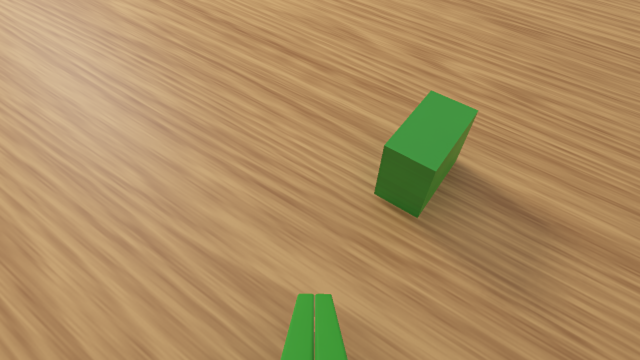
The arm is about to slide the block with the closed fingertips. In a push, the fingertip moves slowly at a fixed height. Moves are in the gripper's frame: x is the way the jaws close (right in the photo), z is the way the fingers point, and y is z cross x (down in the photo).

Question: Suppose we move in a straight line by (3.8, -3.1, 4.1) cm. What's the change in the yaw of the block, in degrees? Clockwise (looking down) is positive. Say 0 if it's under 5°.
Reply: 0

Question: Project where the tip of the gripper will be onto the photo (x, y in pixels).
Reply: (405, 180)

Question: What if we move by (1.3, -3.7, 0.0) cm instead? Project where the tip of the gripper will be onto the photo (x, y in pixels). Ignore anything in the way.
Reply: (357, 196)

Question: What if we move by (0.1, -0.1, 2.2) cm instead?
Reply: (318, 268)
